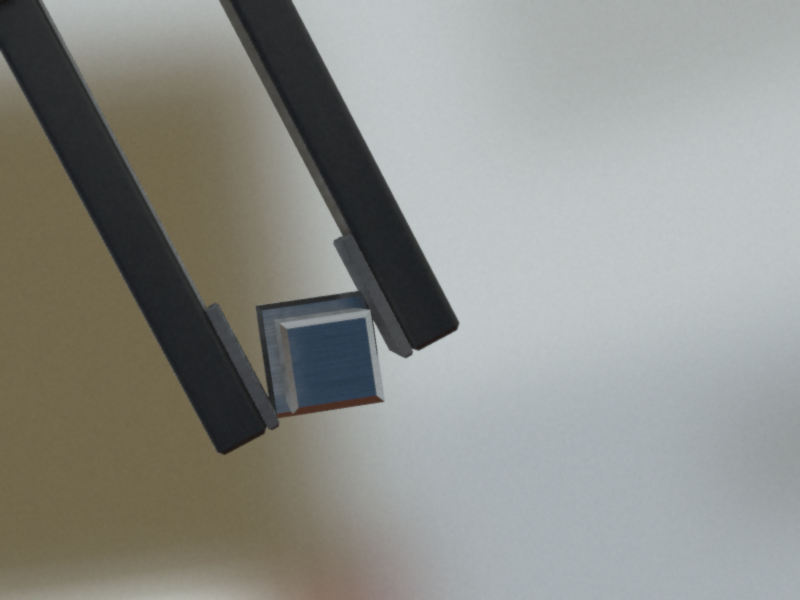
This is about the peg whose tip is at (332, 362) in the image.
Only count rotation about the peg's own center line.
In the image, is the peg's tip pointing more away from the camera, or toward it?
Toward
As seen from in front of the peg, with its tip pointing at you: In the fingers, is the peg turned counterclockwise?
No
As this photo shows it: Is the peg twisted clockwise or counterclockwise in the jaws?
Clockwise
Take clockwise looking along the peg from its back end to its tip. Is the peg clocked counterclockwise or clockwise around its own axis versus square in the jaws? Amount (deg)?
Counterclockwise, 20°
